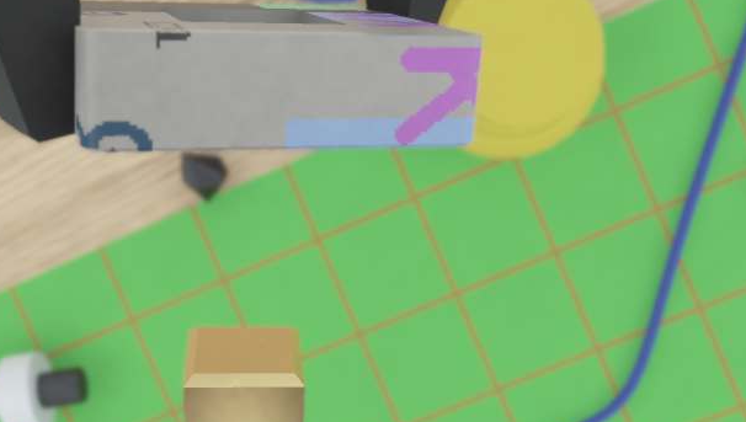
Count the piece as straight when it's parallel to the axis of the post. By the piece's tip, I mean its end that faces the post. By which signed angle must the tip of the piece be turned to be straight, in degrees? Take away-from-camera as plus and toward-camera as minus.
+5°
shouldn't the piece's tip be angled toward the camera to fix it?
no
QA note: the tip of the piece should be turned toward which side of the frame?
Right
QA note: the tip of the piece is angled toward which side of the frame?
Left
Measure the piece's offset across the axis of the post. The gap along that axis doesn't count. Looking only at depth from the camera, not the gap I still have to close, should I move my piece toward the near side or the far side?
Toward the far side.
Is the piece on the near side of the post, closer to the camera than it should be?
Yes
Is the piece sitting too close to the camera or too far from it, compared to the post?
Too close
